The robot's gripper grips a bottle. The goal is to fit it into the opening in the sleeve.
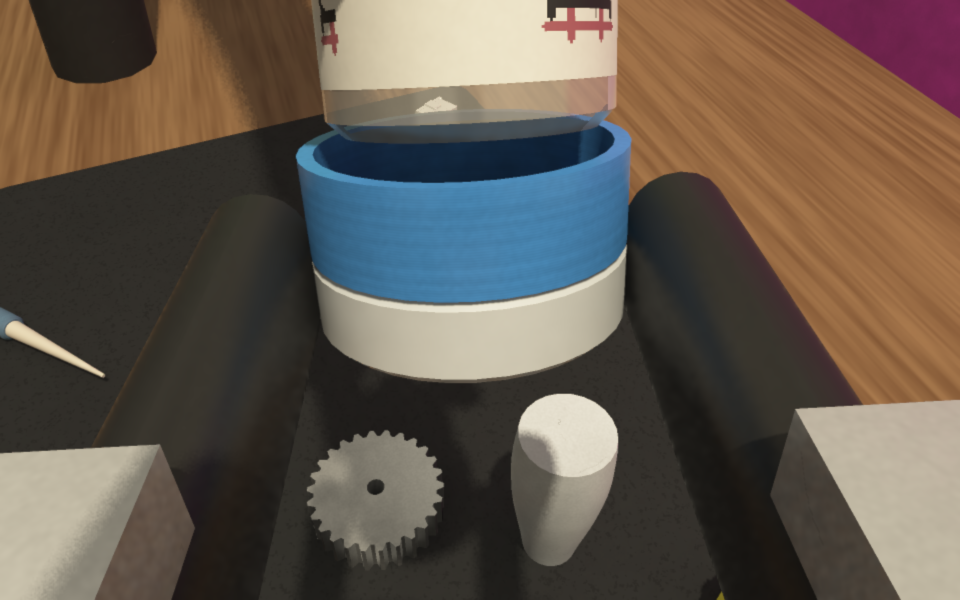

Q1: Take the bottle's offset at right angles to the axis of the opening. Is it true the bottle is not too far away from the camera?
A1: Yes
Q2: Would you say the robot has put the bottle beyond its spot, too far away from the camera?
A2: No
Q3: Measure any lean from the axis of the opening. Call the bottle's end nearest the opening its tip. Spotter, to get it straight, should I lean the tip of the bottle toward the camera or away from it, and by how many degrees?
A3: Away from the camera, 7°
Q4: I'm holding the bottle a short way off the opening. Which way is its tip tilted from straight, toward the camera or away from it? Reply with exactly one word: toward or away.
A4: toward
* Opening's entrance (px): [463, 140]
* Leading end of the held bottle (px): [471, 129]
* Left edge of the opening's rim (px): [315, 148]
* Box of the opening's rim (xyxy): [313, 111, 614, 182]
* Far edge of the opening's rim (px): [462, 112]
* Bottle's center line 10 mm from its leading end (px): [467, 43]
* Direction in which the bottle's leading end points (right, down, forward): [0.05, 0.95, 0.30]
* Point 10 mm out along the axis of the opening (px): [459, 59]
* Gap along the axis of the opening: 2.1 mm
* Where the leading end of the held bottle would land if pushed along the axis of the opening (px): [472, 146]
